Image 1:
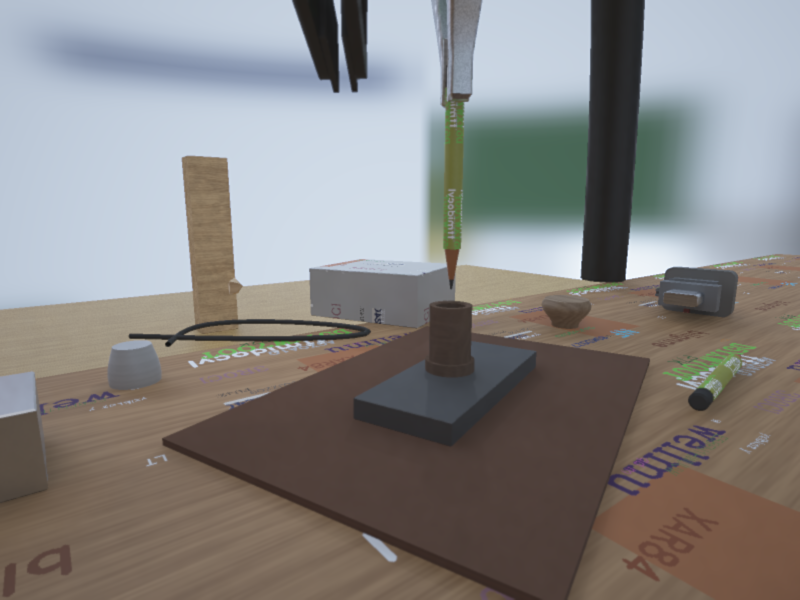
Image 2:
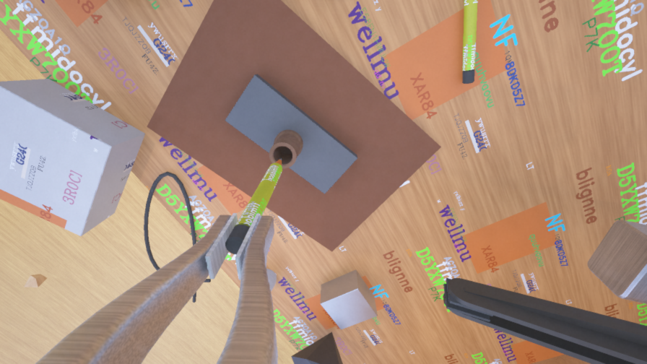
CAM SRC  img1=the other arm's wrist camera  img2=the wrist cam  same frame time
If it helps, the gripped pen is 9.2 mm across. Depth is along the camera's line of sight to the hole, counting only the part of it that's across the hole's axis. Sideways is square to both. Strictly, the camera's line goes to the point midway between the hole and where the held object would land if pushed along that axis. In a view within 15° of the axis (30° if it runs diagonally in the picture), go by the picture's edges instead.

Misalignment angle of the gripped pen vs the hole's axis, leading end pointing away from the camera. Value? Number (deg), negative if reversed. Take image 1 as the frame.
0
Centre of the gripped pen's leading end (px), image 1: (451, 289)
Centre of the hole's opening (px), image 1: (450, 304)
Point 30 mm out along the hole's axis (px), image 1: (452, 246)
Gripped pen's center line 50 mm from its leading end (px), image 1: (453, 190)
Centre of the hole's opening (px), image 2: (282, 155)
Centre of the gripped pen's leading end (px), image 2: (281, 159)
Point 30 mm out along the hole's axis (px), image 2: (275, 169)
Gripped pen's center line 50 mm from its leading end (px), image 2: (267, 186)
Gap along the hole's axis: 8.0 mm
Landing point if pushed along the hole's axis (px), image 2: (282, 155)
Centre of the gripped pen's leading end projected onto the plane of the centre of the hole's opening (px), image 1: (450, 304)
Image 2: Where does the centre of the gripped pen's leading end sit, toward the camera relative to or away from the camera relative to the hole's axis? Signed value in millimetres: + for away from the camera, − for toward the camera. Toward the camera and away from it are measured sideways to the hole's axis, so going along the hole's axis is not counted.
0.0
